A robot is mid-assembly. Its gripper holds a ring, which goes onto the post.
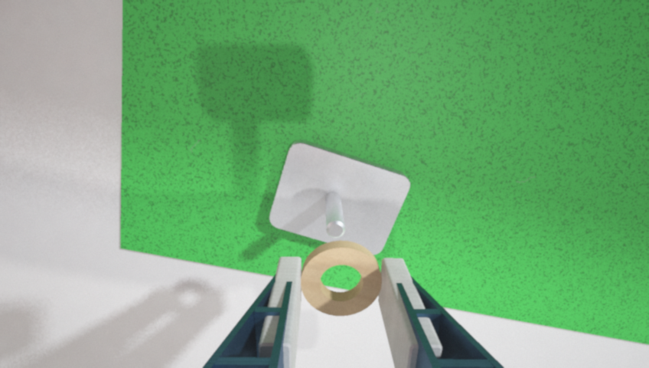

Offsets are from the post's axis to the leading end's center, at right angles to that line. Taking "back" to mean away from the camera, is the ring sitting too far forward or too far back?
too far back

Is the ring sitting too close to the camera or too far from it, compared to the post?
Too far

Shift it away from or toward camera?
Toward
